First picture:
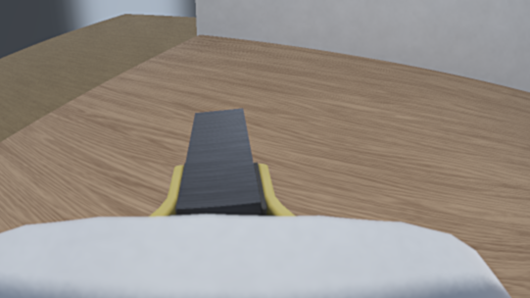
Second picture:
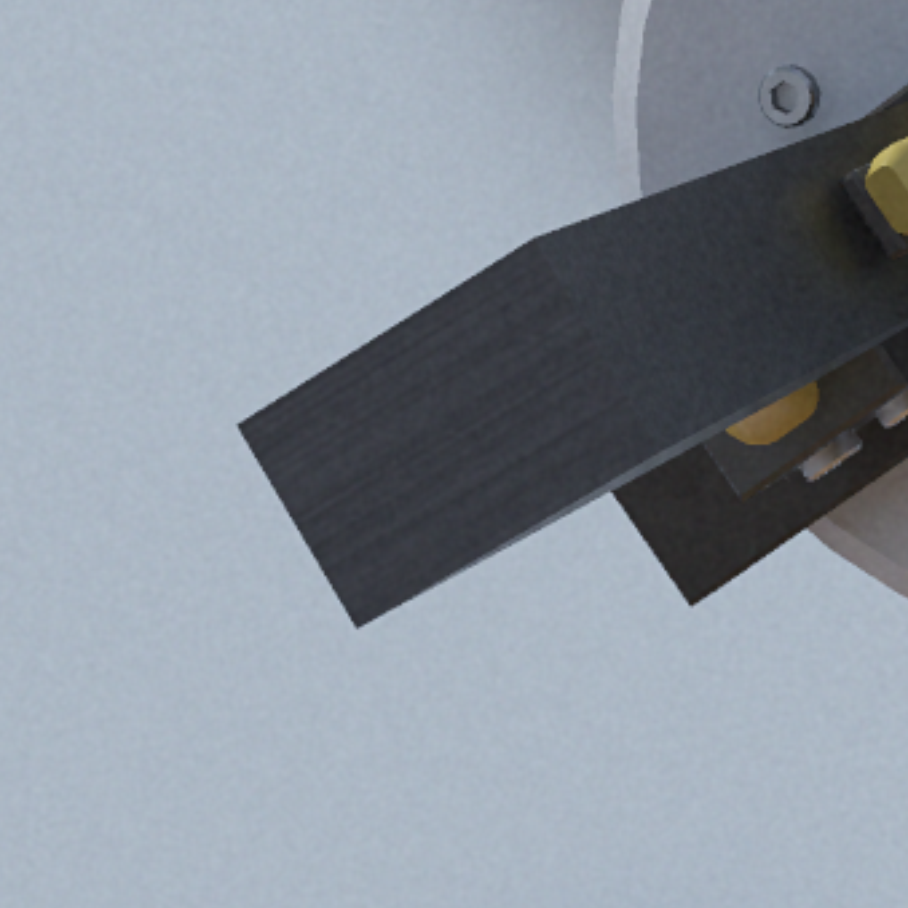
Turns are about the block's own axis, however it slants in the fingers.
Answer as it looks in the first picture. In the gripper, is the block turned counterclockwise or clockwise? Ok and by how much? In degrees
5.0° counterclockwise

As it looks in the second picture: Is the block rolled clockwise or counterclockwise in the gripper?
Clockwise

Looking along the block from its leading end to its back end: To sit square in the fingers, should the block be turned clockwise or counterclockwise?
Counterclockwise

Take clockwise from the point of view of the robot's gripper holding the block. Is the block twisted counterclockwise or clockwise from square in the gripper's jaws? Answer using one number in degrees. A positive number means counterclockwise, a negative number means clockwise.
5.0
